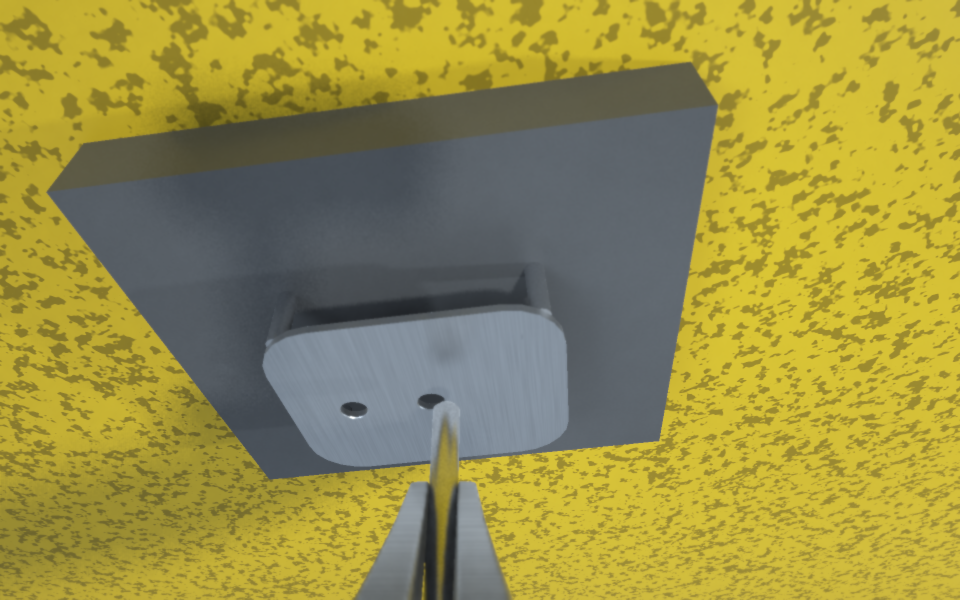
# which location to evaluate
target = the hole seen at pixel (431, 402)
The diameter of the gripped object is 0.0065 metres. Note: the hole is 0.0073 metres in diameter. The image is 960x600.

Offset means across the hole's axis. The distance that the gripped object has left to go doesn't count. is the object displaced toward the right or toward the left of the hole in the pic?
toward the right
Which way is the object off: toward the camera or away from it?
Toward the camera, 11 mm.
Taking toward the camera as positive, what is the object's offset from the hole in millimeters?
11 mm
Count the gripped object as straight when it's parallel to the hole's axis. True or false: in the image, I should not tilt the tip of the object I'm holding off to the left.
False
